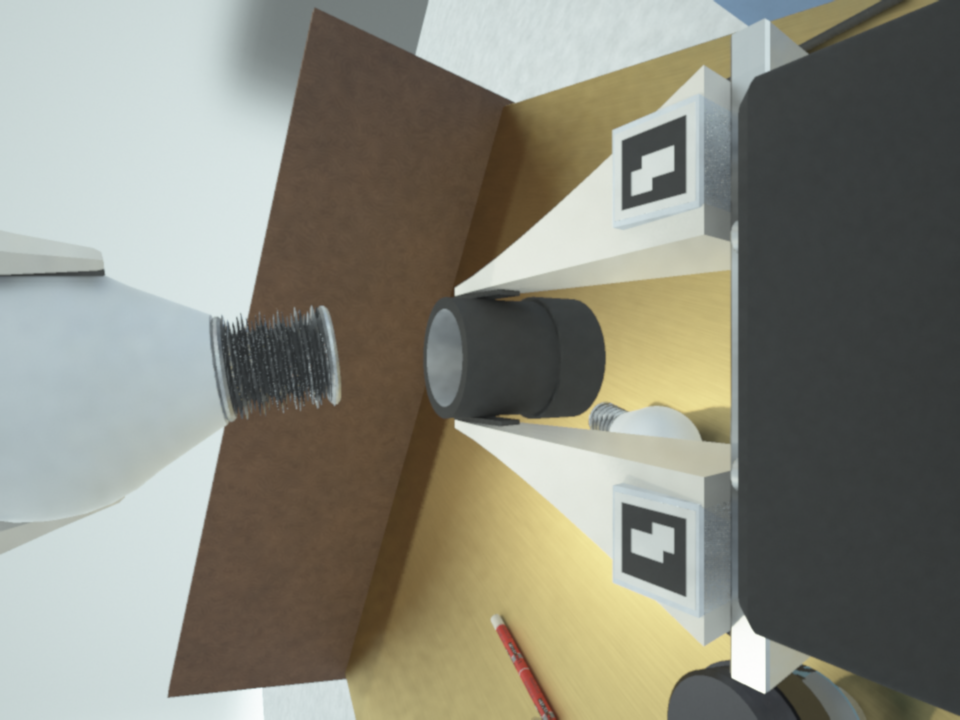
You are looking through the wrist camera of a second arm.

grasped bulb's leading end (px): (332, 354)
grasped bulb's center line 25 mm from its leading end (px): (224, 369)
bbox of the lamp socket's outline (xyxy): [427, 309, 462, 406]
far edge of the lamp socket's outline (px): (426, 357)
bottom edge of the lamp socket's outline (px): (443, 406)
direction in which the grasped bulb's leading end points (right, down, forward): [0.92, -0.14, 0.36]
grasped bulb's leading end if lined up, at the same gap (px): (332, 357)
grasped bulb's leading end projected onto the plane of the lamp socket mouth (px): (444, 355)
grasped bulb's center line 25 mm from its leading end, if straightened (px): (222, 354)
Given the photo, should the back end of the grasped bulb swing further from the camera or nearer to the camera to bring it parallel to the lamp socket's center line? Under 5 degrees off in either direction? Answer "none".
none
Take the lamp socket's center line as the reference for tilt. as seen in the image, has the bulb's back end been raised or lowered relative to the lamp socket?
it's been lowered.
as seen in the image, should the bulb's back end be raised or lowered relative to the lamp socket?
it should be raised.
